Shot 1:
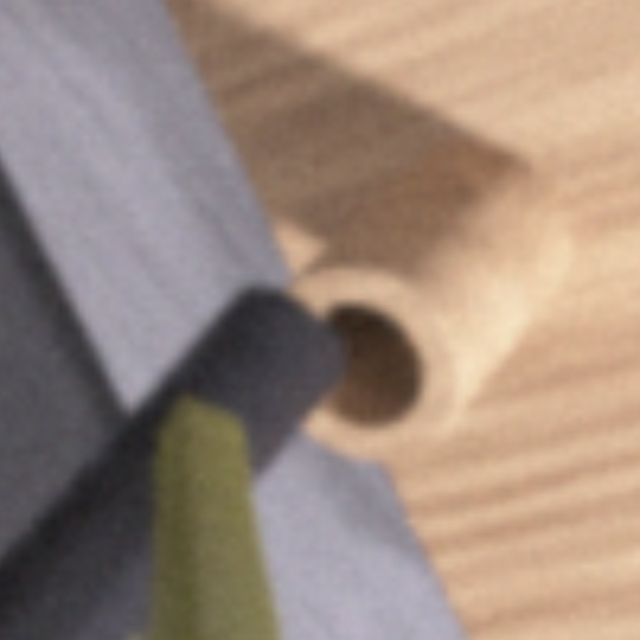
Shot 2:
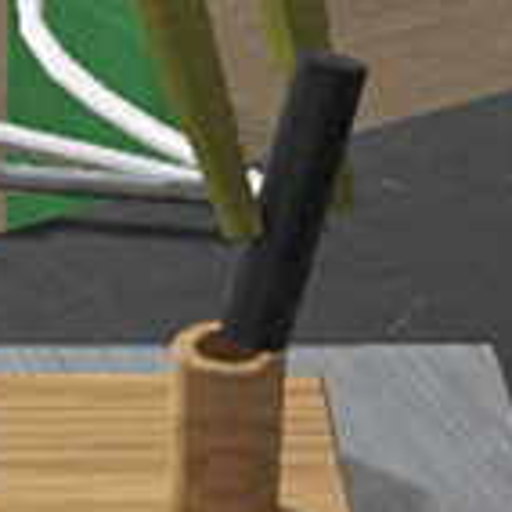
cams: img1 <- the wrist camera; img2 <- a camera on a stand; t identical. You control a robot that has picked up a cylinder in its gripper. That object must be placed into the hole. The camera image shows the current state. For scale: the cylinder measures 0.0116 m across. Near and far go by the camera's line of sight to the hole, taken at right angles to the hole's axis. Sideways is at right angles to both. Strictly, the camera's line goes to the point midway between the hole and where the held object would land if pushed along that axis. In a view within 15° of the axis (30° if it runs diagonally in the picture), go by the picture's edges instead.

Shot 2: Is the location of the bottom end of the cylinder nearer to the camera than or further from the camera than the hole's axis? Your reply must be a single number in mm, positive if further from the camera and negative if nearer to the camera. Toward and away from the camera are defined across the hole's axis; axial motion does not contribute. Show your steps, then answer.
Shot 2: tip at (252, 340), hole at (230, 346)
Shot 1: tip at (285, 340), hole at (358, 365)
Let g be the gap along the axis, d the offset away from shot 2's camera, and s the offset to the right in shot 2
s ≈ 3.6 mm
In shot 2 it looks 1.1 mm out along the axis: 0.89 g + 0.47 d = 1.1
In shot 1 it looks -6.0 mm across the axis (right is positive): 0.84 d - 0.54 s = -6.0
Solving: g = 3.8 mm, d = -4.8 mm
So: -4.8
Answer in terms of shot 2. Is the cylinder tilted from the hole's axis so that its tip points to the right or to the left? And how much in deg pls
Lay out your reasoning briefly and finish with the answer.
Tip at (252, 340)
30 mm back along its center line: (304, 163)
If it were straight, that would be at (260, 168)
The difference has a component of 43.6 px to the right
At about 6.33 px/mm, that's 43.6 / 6.33 = 6.9 mm
Its tail end leans asin(6.9 / 30) = 13° that way, so its tip points to the left
So: Left, 13°
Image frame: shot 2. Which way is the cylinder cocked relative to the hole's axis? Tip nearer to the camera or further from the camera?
Nearer
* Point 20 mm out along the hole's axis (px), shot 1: (261, 474)
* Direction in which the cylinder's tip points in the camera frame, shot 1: [0.55, -0.63, 0.54]
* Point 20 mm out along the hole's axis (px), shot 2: (235, 234)
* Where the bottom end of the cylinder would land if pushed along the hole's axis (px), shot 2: (251, 361)
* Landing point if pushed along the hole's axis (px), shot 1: (303, 321)
